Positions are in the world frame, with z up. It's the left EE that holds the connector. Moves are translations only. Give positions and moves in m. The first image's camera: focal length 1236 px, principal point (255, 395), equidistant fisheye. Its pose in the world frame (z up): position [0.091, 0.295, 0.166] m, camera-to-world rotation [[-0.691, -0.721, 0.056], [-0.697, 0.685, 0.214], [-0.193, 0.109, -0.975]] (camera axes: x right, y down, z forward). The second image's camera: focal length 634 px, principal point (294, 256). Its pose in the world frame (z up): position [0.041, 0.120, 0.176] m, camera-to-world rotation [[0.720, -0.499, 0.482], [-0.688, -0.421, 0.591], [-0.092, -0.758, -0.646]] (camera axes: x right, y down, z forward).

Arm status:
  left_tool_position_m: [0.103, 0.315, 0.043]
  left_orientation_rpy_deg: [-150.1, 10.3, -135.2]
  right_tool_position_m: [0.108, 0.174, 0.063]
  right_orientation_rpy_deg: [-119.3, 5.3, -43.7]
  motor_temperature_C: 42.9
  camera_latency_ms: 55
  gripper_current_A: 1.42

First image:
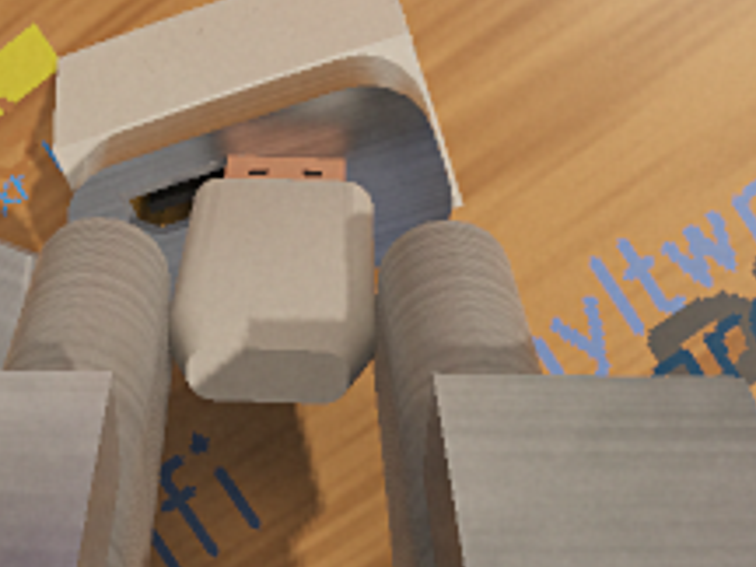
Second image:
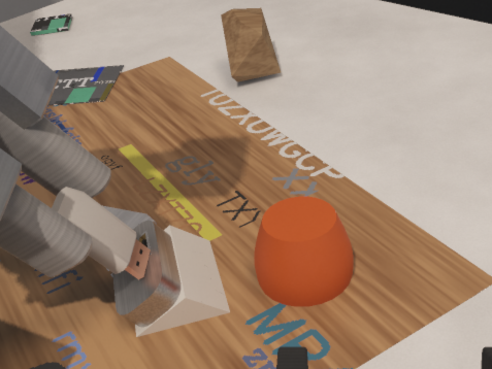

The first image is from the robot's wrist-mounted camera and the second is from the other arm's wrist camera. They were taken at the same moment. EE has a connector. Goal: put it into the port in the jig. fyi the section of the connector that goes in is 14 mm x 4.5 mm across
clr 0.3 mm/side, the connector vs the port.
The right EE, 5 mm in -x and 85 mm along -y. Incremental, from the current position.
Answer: [-0.005, -0.085, 0.000]
